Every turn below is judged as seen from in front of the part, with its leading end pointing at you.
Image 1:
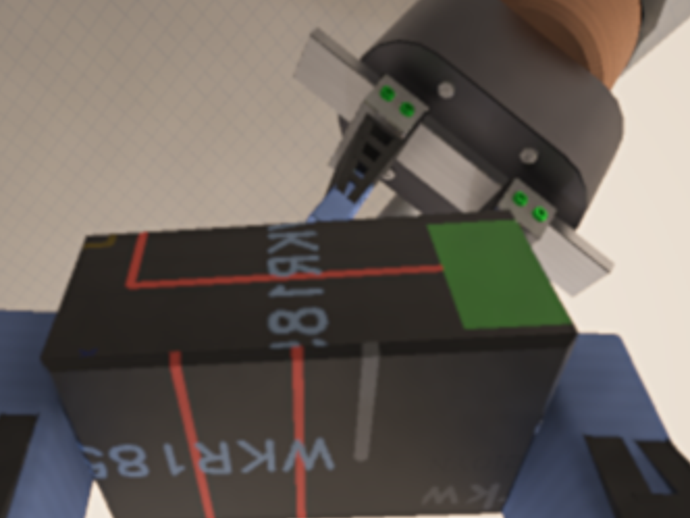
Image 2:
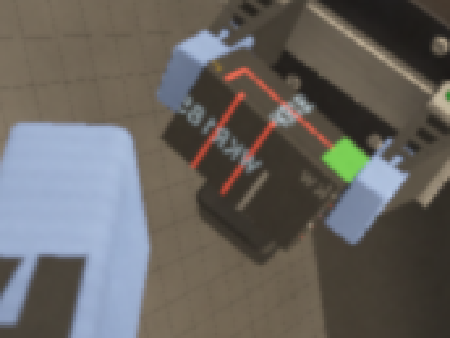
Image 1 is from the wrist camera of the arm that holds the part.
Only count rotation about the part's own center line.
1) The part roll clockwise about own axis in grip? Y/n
yes
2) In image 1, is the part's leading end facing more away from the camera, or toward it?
away
